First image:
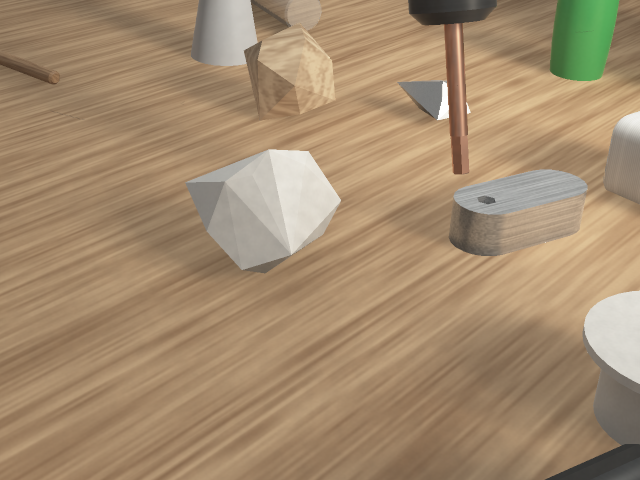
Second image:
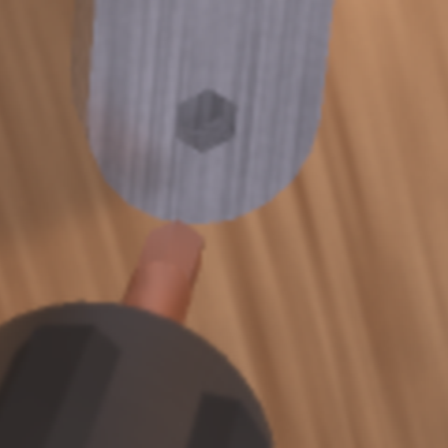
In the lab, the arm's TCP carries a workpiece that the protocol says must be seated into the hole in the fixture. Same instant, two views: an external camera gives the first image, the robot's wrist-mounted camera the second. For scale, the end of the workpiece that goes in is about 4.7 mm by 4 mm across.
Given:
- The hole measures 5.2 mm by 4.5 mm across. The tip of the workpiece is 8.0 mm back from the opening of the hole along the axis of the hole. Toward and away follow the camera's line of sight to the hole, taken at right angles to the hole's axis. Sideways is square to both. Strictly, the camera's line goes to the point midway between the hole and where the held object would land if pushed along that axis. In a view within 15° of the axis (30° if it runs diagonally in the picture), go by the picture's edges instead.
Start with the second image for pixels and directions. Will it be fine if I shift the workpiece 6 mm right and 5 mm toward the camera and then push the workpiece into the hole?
Not yet. Tilt the workpiece's tail end 13.1° right and 7.7° away from the camera, pivoting on its leading end. Then make that move, and guide it straight in.
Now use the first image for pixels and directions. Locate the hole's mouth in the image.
(486, 199)
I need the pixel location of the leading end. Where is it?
(460, 173)
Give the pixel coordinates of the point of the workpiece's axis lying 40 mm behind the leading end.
(452, 15)
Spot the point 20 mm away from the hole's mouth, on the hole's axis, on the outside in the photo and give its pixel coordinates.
(496, 129)
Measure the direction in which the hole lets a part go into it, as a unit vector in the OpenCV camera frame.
[-0.04, 0.87, 0.48]
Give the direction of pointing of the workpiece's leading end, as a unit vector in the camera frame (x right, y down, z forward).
[0.09, 0.96, 0.27]
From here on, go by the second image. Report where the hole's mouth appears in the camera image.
(205, 121)
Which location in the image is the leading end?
(175, 247)
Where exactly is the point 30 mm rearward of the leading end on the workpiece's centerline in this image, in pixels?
(122, 397)
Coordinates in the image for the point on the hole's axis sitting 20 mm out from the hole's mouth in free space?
(251, 207)
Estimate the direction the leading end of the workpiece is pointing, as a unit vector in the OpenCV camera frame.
[0.25, -0.41, 0.88]
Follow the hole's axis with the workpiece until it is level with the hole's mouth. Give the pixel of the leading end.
(160, 211)
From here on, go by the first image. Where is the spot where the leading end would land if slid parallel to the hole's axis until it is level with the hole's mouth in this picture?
(457, 201)
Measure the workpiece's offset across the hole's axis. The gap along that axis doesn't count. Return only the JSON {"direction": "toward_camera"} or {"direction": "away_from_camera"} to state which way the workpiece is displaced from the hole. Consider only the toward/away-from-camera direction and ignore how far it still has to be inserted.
{"direction": "toward_camera"}
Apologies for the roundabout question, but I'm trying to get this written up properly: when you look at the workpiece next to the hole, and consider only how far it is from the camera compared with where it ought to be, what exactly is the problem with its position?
It's too close to the camera
